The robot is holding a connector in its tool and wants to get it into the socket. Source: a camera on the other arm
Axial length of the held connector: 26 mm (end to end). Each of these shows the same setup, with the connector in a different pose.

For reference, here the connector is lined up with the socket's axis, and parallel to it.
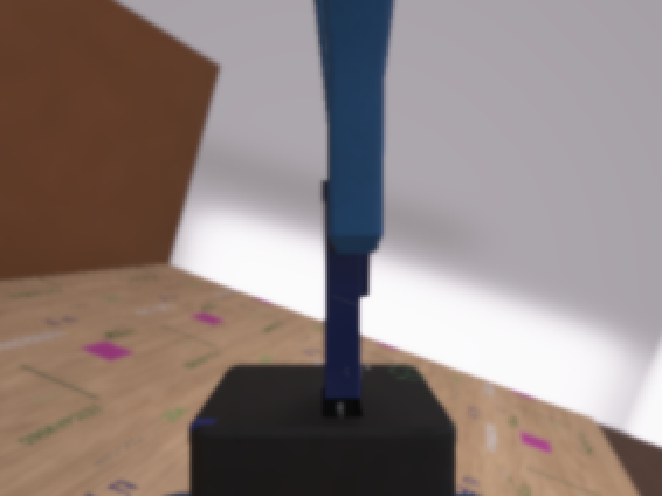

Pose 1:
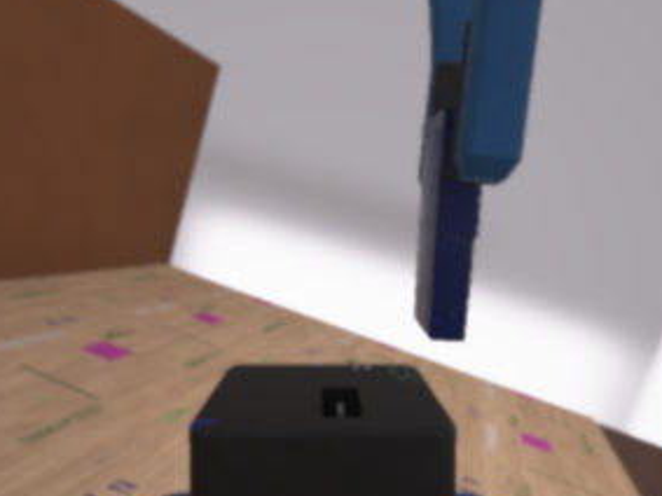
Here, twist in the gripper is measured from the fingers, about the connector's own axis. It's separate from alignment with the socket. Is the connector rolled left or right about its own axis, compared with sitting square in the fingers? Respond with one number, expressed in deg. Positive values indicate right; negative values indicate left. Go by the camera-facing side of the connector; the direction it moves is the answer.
0
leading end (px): (436, 330)
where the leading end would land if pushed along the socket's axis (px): (435, 405)
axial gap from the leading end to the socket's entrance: 9.8 mm

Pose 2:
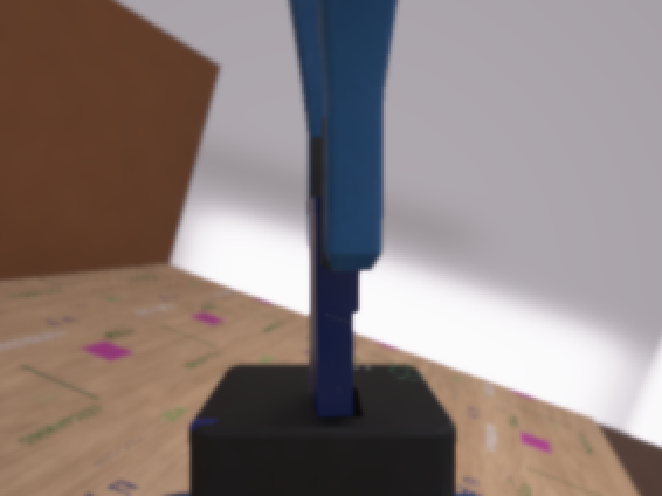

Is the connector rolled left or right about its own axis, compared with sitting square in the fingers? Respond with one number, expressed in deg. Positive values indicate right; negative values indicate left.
0
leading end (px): (329, 401)
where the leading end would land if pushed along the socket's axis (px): (329, 403)
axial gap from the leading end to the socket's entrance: 0.2 mm

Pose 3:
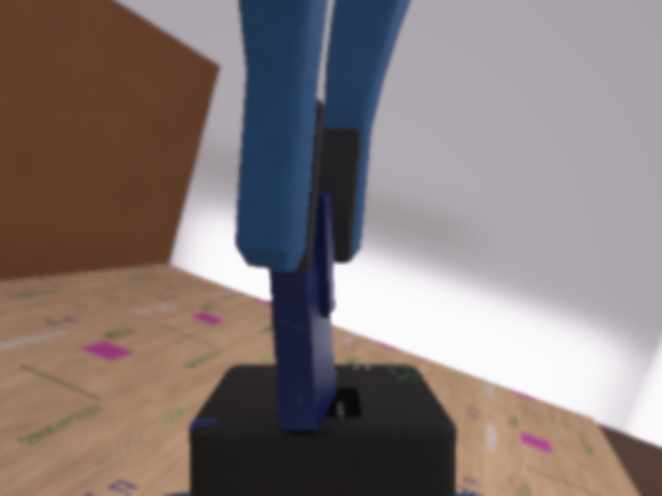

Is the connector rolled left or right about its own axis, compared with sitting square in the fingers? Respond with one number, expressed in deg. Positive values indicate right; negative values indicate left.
6
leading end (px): (310, 410)
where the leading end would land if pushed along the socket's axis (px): (310, 415)
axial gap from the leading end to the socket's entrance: 0.6 mm

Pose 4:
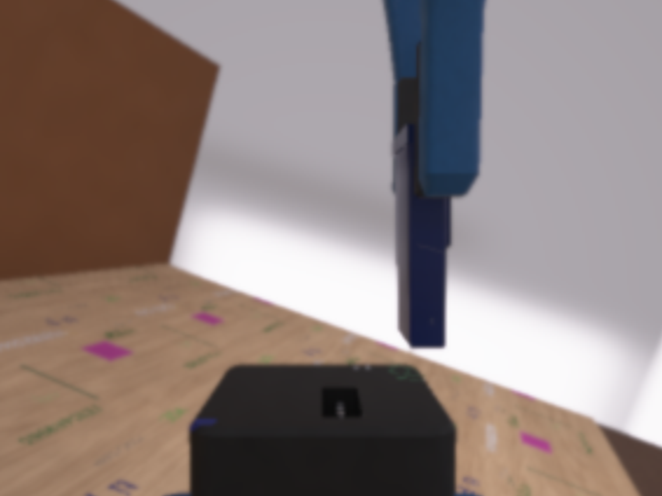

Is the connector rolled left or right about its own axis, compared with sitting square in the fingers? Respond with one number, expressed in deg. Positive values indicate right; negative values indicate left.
0
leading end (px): (419, 339)
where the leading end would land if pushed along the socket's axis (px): (418, 402)
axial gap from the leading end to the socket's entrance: 8.3 mm
